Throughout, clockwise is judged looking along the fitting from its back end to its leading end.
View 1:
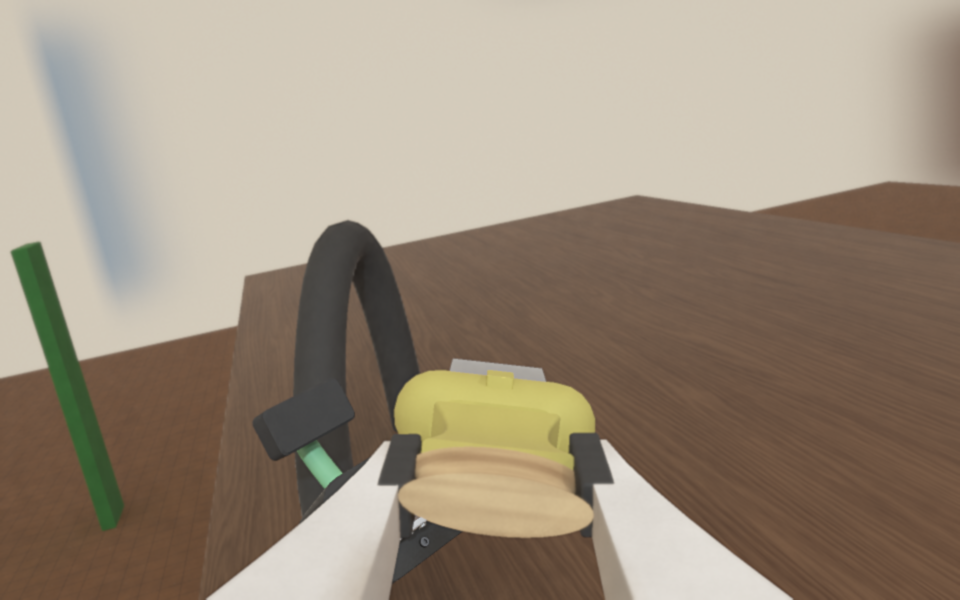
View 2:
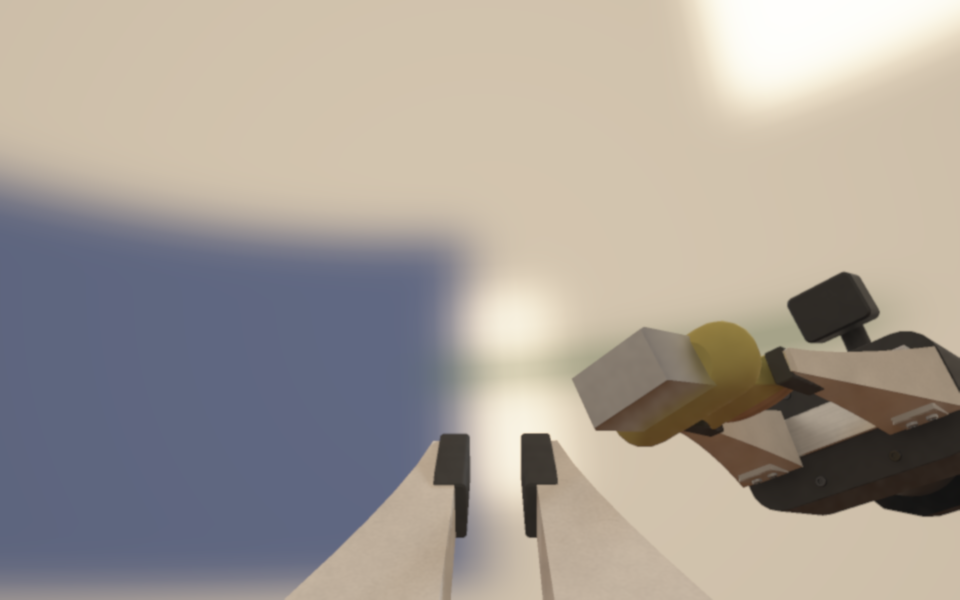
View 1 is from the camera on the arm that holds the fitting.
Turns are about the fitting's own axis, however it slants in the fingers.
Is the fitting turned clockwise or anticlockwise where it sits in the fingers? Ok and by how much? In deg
clockwise, 7.0 deg

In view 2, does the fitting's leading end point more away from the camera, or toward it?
toward

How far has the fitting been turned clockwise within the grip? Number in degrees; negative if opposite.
+7.0
